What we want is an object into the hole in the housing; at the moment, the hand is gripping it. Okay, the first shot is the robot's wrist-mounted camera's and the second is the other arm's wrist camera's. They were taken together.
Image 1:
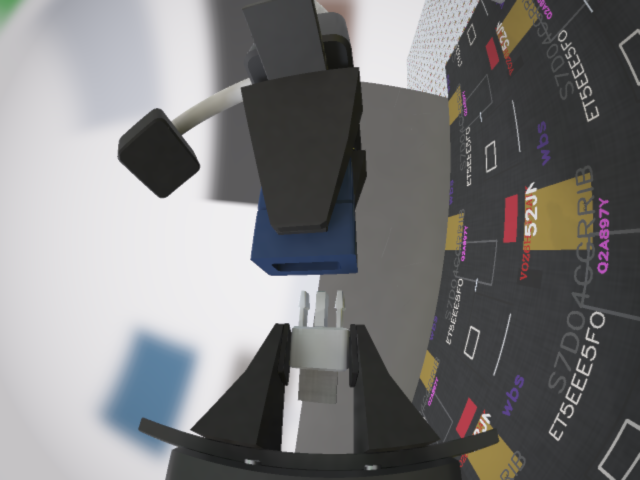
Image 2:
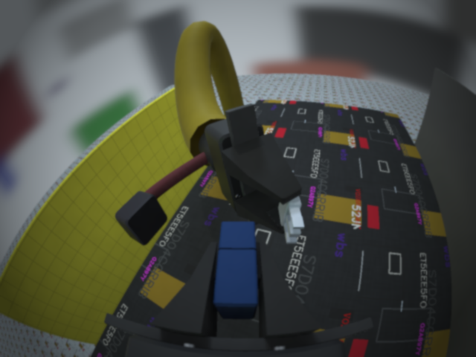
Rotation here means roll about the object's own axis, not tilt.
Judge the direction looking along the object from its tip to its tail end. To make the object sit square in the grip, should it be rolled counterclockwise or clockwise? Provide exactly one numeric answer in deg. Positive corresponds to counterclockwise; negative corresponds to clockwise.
11.6
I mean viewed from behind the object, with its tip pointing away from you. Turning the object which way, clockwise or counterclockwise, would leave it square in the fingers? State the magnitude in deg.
11.6 degrees clockwise
